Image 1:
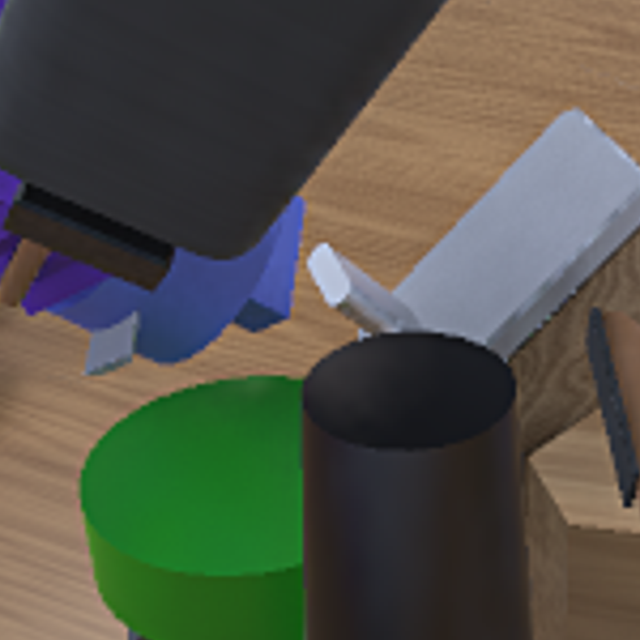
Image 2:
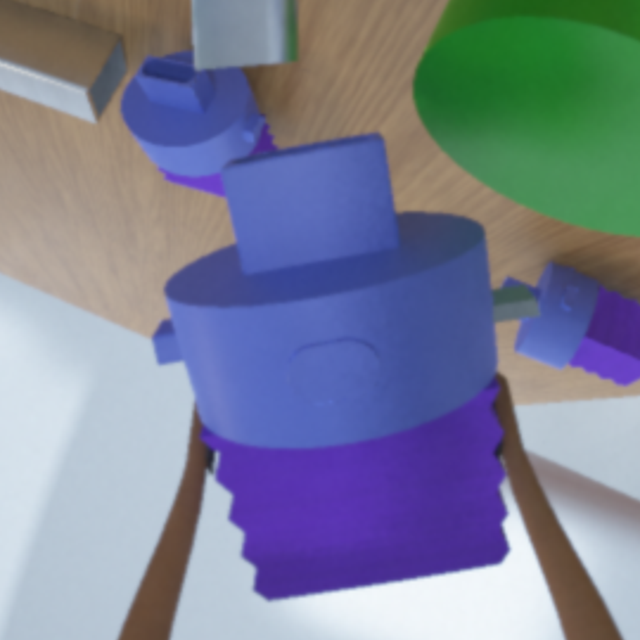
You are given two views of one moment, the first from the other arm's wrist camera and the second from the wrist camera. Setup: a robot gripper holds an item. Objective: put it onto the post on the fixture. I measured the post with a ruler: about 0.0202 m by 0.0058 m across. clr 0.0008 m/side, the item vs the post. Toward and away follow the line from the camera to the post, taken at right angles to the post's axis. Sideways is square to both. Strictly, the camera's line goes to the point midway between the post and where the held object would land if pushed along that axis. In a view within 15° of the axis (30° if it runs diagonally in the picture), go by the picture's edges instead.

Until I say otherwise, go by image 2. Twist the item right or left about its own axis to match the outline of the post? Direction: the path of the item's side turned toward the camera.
left
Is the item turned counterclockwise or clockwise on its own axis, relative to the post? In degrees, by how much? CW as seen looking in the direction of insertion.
38 degrees clockwise
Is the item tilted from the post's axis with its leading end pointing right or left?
left
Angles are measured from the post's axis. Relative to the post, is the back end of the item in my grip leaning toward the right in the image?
Yes
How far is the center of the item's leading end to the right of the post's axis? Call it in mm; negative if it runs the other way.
8.0
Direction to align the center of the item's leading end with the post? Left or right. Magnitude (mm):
8.0 mm left
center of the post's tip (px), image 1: (328, 273)
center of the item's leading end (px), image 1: (280, 266)
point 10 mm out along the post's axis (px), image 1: (290, 244)
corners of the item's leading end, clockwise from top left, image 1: (270, 217), (307, 199), (290, 319), (252, 335)
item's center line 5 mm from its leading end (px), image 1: (258, 254)
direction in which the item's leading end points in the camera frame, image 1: [0.71, 0.37, 0.60]
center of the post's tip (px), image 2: (245, 65)
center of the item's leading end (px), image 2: (302, 148)
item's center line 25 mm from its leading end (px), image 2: (331, 300)
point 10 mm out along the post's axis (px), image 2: (248, 128)
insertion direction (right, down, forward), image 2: [-0.02, -0.89, -0.46]
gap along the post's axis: 13.2 mm
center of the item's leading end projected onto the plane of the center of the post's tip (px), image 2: (298, 61)
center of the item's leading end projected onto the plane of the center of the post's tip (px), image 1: (331, 305)
